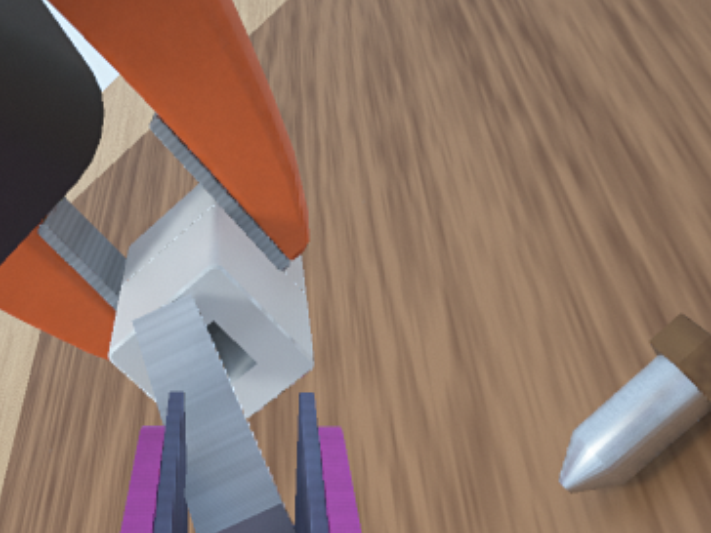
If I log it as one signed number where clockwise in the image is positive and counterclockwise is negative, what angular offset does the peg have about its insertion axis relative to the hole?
21°
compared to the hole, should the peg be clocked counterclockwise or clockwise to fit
counterclockwise
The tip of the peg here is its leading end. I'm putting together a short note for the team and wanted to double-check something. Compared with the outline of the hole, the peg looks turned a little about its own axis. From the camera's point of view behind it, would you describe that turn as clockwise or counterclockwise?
Clockwise
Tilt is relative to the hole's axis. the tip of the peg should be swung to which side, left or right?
right
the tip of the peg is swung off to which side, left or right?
left
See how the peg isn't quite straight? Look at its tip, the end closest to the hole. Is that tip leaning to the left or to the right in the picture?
Left
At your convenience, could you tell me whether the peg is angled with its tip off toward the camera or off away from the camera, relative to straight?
Away
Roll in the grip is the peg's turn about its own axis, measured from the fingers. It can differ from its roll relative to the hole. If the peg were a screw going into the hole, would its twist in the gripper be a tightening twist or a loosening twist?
It would be a loosening twist of 22 degrees.
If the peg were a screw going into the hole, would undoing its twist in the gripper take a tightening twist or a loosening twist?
It would take a tightening twist of 22 degrees.
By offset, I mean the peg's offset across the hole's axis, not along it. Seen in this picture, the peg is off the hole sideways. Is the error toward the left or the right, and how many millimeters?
Toward the left, 5 mm
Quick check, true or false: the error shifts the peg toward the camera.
True
